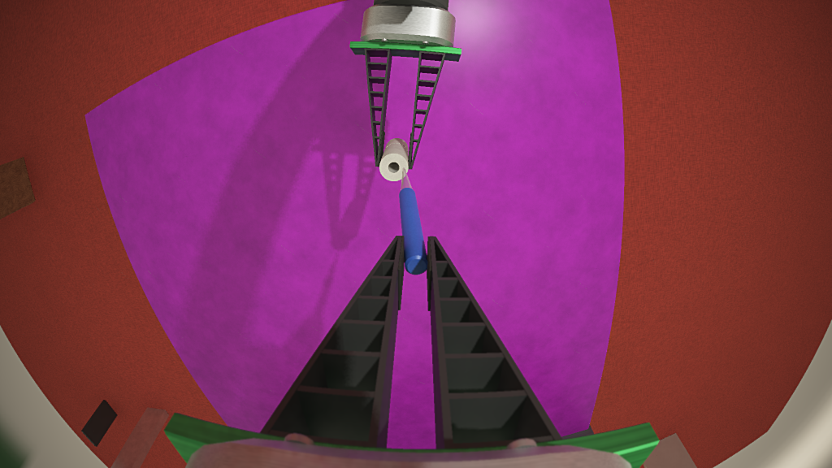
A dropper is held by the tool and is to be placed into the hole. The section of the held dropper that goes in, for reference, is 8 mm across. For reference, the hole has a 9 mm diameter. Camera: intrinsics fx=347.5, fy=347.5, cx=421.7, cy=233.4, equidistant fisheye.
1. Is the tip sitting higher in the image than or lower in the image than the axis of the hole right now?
Higher
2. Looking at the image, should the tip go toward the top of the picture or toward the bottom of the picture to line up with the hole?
Down
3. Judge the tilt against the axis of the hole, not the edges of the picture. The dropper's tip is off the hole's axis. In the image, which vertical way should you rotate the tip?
Down
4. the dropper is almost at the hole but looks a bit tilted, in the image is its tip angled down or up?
its tip is angled up.
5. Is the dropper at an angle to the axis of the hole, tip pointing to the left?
Yes
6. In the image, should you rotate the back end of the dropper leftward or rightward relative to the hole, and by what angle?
Leftward, 3°
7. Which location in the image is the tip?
(403, 168)
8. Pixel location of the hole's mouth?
(393, 167)
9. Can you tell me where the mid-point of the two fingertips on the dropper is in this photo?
(415, 254)
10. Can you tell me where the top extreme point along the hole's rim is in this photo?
(393, 162)
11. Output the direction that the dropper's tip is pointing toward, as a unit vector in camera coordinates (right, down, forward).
[-0.09, -0.50, 0.86]
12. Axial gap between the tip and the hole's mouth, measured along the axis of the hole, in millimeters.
Can't tell exactly from nearly end-on: roughly 7 to 35 mm. A look from the side would help.
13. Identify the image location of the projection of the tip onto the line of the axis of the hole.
(392, 176)
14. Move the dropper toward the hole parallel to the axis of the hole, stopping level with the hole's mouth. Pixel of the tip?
(404, 160)
